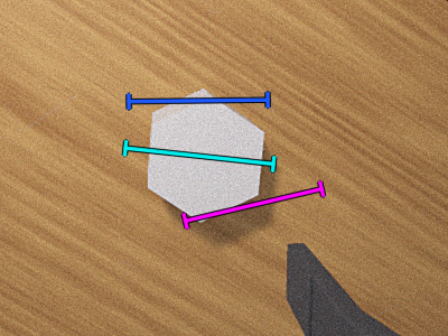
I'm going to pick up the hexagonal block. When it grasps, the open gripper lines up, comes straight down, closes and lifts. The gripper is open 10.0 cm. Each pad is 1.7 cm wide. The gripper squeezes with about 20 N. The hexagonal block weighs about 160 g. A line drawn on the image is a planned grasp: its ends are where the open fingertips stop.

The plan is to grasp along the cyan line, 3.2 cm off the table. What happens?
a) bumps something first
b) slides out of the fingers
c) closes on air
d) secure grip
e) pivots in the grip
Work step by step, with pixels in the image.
Open fingertips: [125, 148] and [273, 164]
Way in: clear.
The fingers overlap it by 0.7 cm from their tips.
Width at the pads: 7.2 cm
Once gripped, the pads press on it head-on.
Weight: about 160 g
Center of mass: [202, 151], 0.1 cm horizontally from the middle of where it's gripped
The pads can hold that.
Answer: d
